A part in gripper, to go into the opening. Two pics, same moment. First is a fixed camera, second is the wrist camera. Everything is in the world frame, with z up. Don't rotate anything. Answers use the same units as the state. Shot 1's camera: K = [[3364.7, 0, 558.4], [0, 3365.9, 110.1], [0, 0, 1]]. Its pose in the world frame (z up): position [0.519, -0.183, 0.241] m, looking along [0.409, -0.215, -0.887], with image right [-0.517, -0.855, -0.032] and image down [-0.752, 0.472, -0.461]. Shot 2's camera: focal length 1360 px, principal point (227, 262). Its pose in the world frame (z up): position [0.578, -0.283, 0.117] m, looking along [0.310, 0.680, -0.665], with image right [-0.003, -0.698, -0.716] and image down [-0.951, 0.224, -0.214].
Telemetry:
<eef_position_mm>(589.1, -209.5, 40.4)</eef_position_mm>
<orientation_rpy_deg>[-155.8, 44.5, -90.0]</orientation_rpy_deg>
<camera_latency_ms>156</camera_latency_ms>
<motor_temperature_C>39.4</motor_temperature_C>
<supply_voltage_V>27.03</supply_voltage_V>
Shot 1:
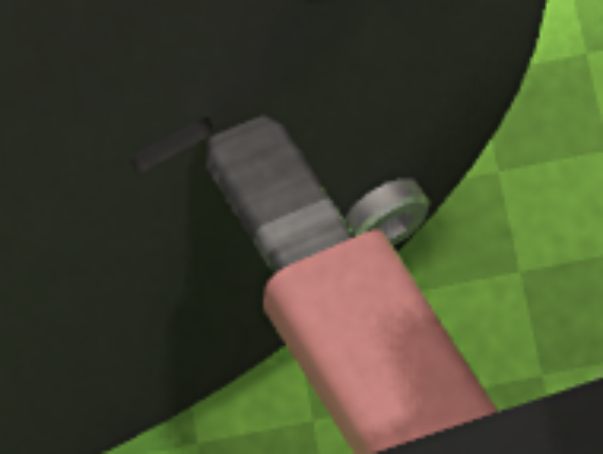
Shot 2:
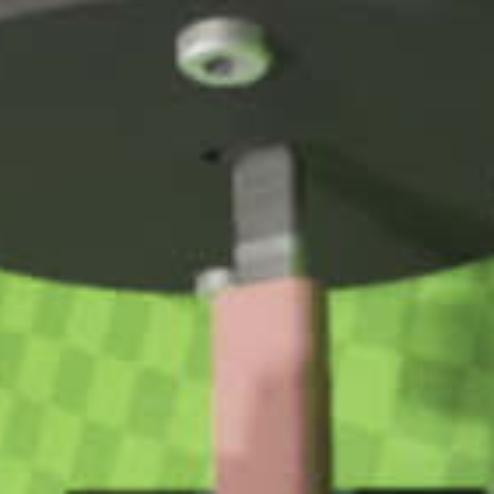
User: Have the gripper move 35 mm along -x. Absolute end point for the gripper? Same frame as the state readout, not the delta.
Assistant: (554.1, -209.5, 40.4)
